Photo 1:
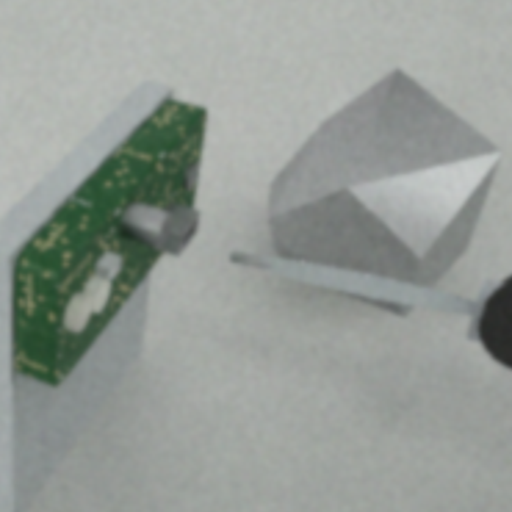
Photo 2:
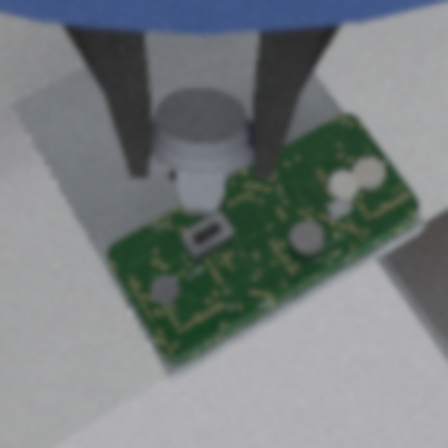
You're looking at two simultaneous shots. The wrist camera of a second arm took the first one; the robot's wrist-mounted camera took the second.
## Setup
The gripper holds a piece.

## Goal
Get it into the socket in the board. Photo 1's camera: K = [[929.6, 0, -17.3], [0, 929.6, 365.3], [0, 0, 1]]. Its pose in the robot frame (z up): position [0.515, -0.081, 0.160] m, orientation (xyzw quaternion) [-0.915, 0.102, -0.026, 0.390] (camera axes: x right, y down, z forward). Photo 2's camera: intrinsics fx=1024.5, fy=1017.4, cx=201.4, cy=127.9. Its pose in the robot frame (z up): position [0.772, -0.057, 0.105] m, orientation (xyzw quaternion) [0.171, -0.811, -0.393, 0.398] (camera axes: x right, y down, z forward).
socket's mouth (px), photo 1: [189, 233]
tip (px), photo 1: [234, 256]
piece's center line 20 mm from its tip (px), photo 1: [328, 276]
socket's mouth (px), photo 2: [207, 233]
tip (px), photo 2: [201, 210]
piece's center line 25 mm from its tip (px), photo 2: [201, 178]
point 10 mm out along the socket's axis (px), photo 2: [205, 218]
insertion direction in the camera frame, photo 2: [0.04, 0.41, 0.91]
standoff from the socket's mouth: 10.6 mm
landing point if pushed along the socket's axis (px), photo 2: [203, 225]
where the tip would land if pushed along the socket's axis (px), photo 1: [188, 241]
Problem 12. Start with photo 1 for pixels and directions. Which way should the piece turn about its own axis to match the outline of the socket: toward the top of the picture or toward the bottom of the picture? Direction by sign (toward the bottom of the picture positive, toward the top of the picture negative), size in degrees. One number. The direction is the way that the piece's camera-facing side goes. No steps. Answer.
34
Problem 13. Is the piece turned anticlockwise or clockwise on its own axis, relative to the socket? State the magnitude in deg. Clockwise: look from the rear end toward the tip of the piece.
clockwise, 34 degrees
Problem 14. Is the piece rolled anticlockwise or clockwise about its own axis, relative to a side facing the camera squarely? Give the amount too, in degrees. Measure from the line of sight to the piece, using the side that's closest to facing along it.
Unclear from this view: probably between 29 degrees clockwise and 12 degrees anticlockwise. I'd look again from closer, or from another side.
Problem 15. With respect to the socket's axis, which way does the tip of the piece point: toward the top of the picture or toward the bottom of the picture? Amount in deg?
down, 5 degrees
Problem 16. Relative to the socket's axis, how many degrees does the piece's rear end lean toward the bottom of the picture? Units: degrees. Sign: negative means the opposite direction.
-5
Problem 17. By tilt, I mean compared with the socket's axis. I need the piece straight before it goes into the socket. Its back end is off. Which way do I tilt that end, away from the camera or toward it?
Away from the camera.
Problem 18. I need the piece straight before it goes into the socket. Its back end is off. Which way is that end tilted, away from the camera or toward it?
Toward the camera.
